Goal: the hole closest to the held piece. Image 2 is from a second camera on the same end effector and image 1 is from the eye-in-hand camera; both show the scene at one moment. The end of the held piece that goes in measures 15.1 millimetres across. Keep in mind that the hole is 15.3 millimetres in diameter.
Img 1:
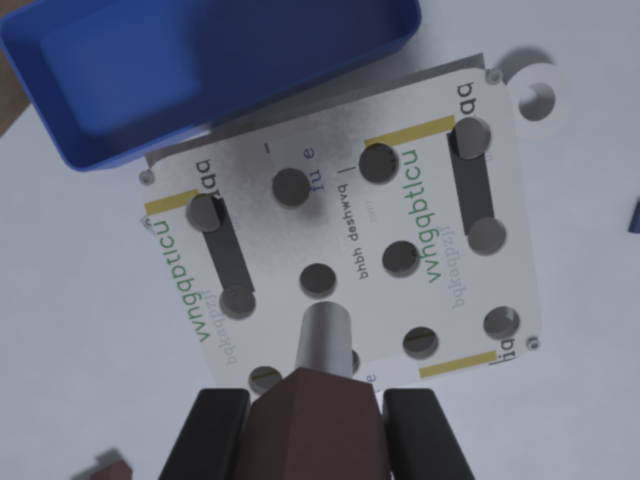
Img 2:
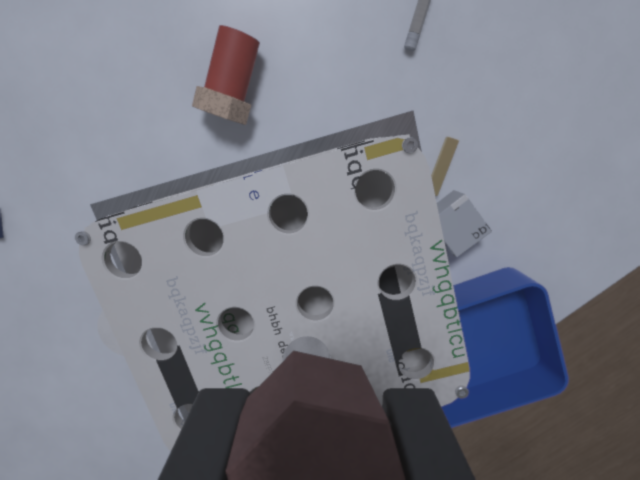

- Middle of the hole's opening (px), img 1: (317, 281)
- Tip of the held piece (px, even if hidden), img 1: (326, 319)
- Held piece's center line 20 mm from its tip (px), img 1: (323, 365)
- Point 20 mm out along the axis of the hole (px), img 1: (318, 300)
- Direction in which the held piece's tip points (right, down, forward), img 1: [0.07, -0.44, 0.89]
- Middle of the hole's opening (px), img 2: (315, 304)
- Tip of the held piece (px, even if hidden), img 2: (306, 358)
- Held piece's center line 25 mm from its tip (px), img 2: (310, 392)
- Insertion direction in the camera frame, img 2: [0.00, -0.26, 0.96]
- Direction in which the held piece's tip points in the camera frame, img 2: [-0.07, -0.07, 1.00]
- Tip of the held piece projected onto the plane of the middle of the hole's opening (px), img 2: (308, 308)
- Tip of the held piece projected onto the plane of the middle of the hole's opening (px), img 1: (324, 277)
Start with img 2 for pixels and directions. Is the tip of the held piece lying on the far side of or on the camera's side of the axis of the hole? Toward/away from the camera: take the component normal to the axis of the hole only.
Far side
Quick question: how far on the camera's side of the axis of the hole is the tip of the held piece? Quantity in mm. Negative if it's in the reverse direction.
-2
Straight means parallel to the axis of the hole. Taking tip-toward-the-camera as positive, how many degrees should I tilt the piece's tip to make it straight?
11.3 degrees
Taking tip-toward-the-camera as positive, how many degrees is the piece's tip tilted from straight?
-11.3 degrees
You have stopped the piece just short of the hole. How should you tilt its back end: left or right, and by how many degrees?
Left, 3.4°
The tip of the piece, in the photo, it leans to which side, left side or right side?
left
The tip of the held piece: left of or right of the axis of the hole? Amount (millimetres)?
3 mm left
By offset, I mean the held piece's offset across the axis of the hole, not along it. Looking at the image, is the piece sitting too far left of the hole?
Yes
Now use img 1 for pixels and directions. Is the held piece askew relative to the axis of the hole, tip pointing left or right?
Right
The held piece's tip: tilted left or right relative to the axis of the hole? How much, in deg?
4.2 degrees right
